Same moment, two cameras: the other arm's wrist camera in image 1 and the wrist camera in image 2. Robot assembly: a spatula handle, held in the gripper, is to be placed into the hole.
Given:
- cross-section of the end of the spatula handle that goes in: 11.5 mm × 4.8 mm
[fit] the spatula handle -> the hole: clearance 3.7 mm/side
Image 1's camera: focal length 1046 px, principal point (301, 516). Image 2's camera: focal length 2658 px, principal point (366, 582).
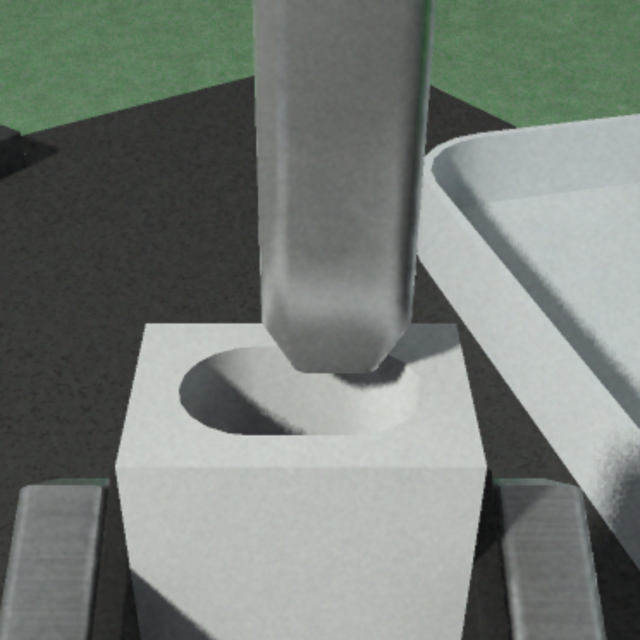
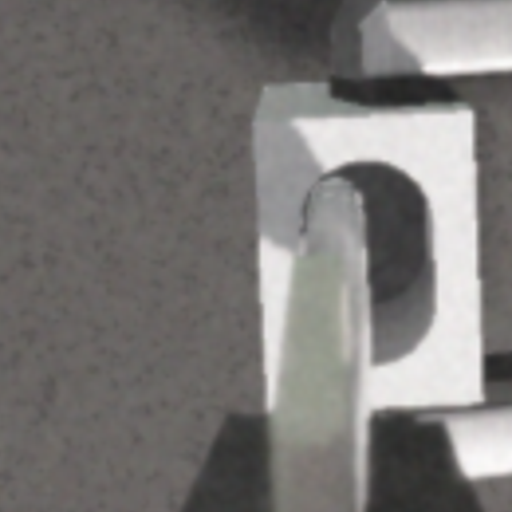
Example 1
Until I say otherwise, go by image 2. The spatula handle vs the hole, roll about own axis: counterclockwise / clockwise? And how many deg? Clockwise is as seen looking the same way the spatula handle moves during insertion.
0 degrees
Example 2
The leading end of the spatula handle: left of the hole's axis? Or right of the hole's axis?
left
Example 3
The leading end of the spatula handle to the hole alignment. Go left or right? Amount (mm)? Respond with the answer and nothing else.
right, 3 mm
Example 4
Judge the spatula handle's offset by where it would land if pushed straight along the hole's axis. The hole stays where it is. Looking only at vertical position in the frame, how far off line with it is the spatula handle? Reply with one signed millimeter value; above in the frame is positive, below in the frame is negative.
+3 mm
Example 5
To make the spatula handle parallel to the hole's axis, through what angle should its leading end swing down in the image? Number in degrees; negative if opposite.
0
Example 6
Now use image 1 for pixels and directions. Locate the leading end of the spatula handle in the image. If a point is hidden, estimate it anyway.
(335, 363)
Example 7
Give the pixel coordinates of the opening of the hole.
(301, 388)
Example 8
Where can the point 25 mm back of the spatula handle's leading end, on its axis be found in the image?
(343, 30)
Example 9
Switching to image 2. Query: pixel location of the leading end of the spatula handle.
(337, 236)
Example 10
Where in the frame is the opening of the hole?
(368, 264)
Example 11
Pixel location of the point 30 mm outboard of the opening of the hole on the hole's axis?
(372, 320)
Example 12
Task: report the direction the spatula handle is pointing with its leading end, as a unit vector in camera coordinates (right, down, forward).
[-0.01, -0.27, 0.96]
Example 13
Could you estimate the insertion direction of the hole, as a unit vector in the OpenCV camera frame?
[-0.01, -0.27, 0.96]
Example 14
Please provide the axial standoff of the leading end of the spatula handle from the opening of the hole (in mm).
1 mm
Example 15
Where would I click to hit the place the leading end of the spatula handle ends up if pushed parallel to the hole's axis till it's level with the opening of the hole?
(337, 235)
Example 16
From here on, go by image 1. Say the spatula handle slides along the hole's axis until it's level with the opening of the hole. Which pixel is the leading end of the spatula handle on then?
(335, 369)
